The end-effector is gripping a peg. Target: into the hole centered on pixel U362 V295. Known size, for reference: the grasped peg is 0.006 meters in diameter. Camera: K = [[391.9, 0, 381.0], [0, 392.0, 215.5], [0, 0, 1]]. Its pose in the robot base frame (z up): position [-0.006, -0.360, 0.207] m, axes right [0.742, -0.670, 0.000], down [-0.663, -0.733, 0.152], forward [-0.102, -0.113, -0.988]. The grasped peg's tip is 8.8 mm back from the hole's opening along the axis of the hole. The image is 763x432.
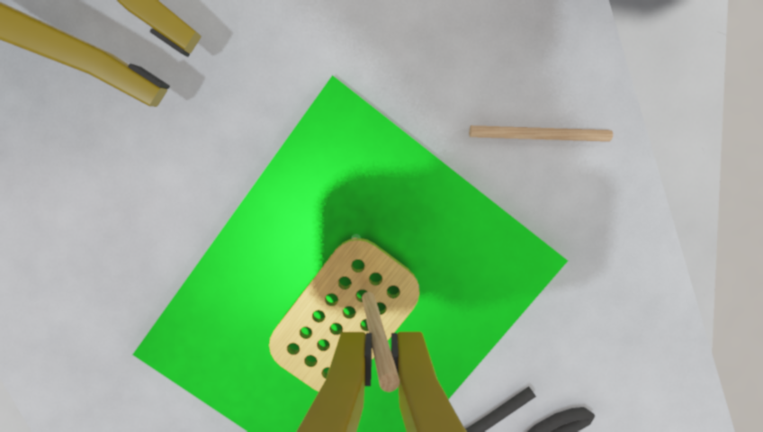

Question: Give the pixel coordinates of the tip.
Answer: [368, 297]

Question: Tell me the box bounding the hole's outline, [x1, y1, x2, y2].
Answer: [355, 289, 369, 302]

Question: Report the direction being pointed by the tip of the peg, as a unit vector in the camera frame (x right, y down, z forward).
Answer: [-0.12, -0.15, 0.98]

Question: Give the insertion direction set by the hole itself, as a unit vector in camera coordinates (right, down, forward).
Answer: [0.00, -0.15, 0.99]

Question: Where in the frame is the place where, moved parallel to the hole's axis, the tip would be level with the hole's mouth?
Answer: [369, 291]

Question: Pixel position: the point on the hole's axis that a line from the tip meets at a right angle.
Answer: [361, 302]

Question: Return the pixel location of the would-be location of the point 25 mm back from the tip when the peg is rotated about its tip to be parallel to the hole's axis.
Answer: [366, 319]

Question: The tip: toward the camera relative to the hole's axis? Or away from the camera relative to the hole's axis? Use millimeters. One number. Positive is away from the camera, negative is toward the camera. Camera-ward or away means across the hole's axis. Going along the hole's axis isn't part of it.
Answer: -2.6

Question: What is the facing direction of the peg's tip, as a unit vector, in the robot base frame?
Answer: [-0.09, 0.08, -0.99]

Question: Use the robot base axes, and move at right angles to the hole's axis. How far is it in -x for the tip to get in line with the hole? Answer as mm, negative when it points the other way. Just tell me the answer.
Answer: 3.9

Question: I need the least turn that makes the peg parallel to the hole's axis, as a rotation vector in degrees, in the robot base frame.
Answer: [-4, -5, 0]

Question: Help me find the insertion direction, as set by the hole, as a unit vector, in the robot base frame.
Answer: [0.00, 0.00, -1.00]

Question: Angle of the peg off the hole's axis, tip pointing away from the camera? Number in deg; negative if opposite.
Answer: 1

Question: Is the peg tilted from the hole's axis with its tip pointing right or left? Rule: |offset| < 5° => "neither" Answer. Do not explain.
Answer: left

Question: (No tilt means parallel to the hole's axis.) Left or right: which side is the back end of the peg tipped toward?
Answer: Right

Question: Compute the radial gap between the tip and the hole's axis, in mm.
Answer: 4.0
